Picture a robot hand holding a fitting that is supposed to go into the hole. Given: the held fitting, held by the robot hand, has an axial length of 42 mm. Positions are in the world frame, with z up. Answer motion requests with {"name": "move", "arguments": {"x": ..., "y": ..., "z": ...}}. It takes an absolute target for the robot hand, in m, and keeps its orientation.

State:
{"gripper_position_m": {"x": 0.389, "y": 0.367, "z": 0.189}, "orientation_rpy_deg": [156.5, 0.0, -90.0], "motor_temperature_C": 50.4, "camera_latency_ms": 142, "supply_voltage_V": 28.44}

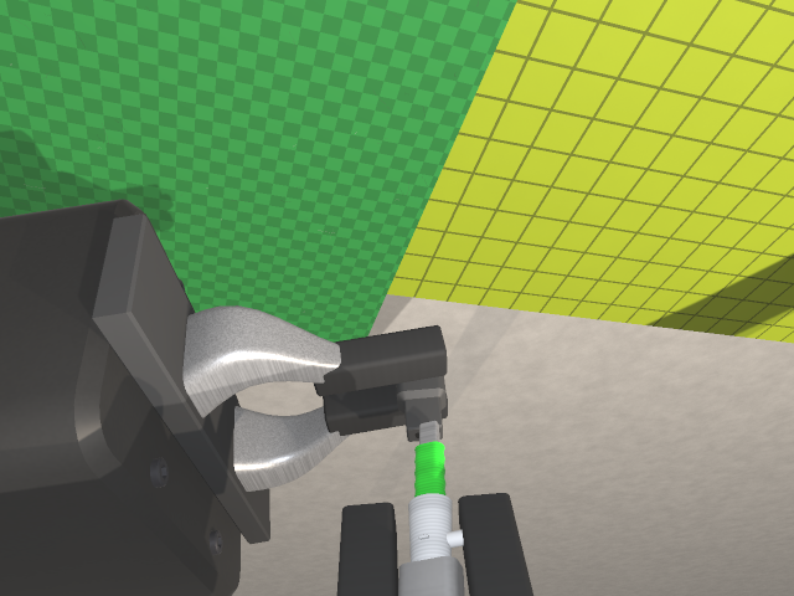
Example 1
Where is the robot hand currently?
{"x": 0.389, "y": 0.367, "z": 0.189}
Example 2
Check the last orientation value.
[156.5, 0.0, -90.0]
